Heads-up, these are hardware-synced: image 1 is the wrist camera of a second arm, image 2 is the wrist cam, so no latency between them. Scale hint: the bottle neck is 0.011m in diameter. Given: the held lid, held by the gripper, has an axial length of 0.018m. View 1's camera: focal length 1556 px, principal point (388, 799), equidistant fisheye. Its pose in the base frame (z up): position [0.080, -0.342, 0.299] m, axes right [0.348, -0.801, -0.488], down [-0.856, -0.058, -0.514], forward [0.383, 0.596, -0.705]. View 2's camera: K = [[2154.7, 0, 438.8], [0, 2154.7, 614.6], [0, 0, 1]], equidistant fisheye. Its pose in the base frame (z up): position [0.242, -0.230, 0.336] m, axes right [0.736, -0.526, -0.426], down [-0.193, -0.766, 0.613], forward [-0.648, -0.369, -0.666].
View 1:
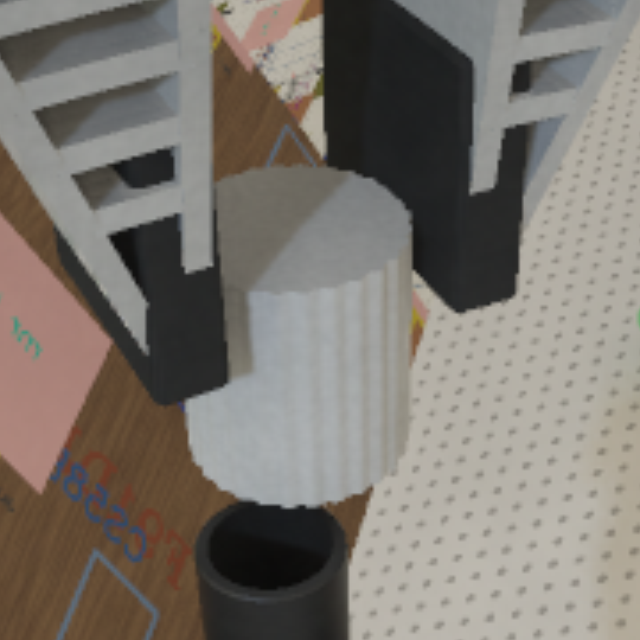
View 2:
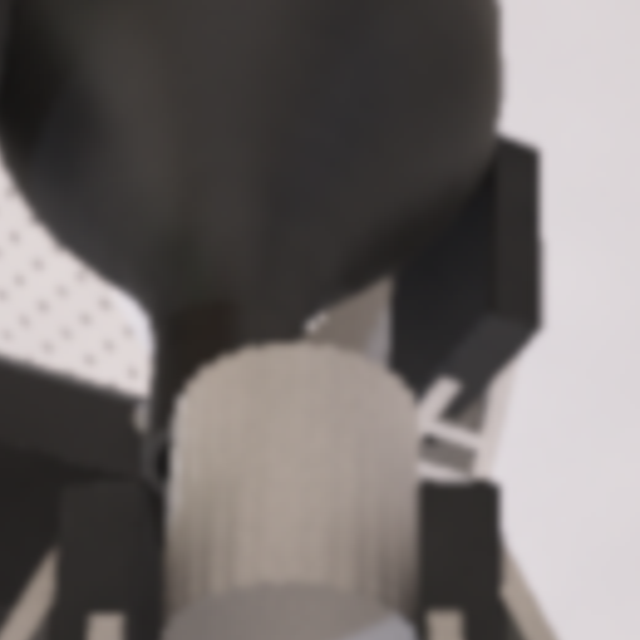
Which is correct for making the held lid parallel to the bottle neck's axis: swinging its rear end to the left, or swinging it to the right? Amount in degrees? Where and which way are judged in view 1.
0°

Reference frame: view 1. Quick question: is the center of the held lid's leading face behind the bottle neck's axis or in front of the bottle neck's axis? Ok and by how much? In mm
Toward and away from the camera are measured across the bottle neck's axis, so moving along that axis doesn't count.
10 mm behind

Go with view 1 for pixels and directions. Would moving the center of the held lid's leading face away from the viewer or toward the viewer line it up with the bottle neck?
toward

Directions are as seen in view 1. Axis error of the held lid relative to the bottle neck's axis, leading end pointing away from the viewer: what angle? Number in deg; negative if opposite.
0
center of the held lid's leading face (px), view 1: (299, 433)
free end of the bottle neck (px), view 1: (270, 544)
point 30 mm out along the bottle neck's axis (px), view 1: (245, 178)
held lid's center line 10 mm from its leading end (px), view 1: (294, 325)
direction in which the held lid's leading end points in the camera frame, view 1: [0.00, 0.59, 0.80]
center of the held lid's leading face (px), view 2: (297, 421)
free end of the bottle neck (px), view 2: (218, 468)
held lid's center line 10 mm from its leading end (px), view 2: (293, 543)
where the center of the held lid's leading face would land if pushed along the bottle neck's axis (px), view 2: (298, 397)
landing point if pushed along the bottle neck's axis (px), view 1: (300, 454)
